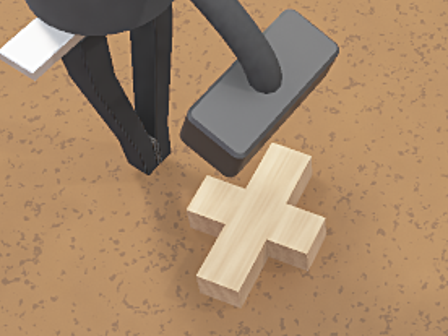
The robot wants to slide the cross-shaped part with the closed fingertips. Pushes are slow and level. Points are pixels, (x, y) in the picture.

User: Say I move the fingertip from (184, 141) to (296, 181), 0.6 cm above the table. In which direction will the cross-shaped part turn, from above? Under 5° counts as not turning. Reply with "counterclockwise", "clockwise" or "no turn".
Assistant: clockwise
